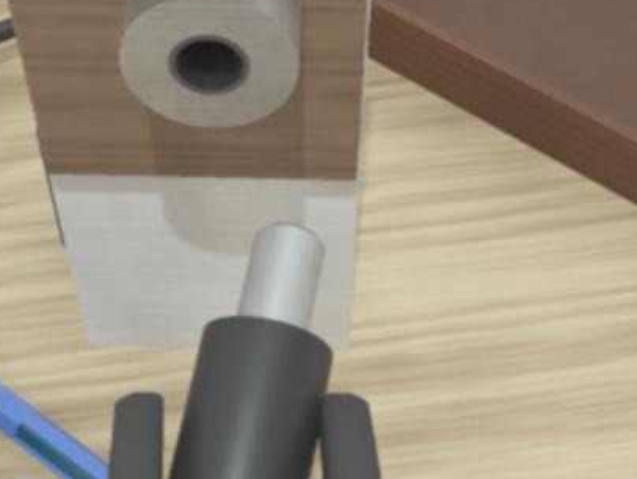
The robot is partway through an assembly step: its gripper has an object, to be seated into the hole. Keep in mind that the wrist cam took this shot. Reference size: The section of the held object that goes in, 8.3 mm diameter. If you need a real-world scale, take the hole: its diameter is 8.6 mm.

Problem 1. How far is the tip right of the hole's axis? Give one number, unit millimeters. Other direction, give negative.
11.2
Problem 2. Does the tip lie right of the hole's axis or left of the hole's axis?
right
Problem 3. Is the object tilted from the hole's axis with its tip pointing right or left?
right
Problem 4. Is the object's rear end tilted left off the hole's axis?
yes
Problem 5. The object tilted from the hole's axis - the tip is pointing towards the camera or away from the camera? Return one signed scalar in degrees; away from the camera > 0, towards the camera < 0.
-11.5
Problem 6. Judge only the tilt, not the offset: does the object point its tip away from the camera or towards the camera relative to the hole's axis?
towards
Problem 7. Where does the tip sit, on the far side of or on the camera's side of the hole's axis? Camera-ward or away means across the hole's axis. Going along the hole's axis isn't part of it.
far side
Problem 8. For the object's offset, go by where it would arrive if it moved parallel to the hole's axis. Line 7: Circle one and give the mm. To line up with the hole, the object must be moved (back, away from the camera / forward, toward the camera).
Forward, toward the camera, 1.6 mm
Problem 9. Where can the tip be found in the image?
[291, 233]
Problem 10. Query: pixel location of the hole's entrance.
[209, 65]
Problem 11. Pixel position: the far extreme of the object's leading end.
[290, 245]
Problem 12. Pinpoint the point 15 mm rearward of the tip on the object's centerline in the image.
[266, 353]
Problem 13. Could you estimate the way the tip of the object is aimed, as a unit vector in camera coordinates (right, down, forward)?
[0.20, -0.90, 0.40]
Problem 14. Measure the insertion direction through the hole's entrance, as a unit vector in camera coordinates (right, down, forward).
[0.04, -0.82, 0.57]
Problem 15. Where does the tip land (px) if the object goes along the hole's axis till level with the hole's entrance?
[298, 81]
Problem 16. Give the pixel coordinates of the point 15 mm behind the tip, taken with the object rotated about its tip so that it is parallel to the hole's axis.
[287, 343]
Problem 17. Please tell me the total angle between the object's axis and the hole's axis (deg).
14.1
